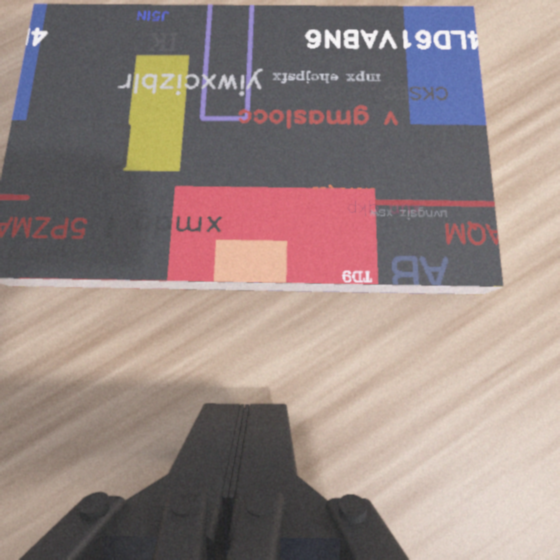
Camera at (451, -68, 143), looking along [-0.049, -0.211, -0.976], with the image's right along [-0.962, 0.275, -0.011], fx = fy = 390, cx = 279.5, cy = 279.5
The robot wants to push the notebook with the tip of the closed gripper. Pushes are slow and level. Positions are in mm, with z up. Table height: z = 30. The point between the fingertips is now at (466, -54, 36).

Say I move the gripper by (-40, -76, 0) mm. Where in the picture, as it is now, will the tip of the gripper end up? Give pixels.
(308, 144)

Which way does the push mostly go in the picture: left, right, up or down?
up

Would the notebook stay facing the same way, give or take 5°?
No.

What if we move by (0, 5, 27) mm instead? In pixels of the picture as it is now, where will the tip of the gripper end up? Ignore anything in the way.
(238, 486)

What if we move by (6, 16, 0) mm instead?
(237, 509)

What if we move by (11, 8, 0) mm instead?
(211, 480)

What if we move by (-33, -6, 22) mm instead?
(379, 380)
